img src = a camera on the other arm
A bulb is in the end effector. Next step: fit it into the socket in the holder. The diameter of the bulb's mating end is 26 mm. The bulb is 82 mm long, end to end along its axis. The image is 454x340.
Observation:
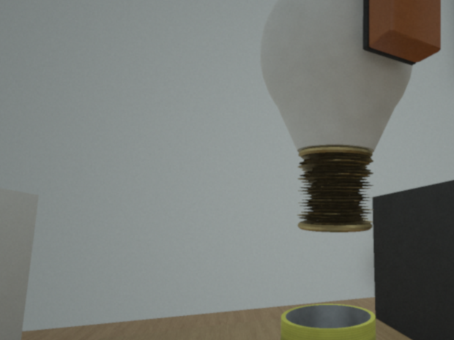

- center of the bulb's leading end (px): (334, 228)
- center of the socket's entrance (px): (328, 314)
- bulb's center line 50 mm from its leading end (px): (336, 81)
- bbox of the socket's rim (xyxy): [285, 304, 370, 328]
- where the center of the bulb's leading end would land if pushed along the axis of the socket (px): (335, 313)

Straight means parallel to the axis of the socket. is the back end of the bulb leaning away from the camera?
no

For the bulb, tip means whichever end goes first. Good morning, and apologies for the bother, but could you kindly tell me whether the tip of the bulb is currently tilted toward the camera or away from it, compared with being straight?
Away

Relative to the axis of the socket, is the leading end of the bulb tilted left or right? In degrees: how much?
left, 0.7 degrees

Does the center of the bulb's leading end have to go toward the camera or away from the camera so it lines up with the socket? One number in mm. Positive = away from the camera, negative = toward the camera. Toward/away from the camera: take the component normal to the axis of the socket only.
-1.4
